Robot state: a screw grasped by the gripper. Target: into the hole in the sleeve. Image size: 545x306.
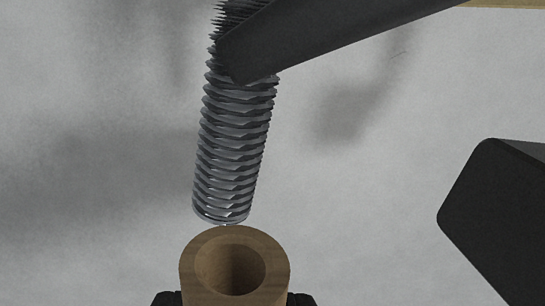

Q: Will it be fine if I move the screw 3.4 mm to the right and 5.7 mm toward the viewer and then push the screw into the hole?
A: Not yet. Swing the screw's rear end 8° to the left, pivoting on its tip. Then make that move, and slide it straight in.
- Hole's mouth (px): (233, 262)
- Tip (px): (220, 206)
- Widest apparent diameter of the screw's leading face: 55 px
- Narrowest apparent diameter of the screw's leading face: 34 px
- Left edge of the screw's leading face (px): (193, 203)
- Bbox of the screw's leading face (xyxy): [193, 190, 247, 225]
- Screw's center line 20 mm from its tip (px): (231, 138)
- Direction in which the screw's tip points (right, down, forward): [-0.13, 0.87, 0.47]
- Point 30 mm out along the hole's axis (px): (234, 166)
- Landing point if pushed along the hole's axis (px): (221, 246)
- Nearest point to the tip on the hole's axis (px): (234, 221)
